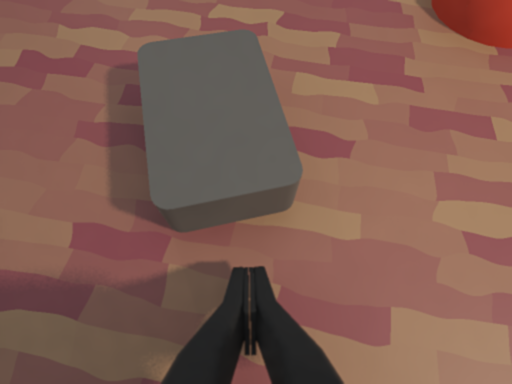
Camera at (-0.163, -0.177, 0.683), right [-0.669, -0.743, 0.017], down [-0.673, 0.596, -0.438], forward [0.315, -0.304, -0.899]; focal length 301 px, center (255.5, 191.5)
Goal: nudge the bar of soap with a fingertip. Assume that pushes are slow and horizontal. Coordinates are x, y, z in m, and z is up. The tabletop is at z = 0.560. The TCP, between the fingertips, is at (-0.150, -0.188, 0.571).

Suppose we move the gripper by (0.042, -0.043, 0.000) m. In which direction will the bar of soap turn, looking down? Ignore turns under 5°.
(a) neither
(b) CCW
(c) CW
b

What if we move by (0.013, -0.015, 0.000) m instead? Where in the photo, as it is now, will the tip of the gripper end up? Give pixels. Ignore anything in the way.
(256, 230)

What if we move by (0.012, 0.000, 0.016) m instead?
(224, 247)
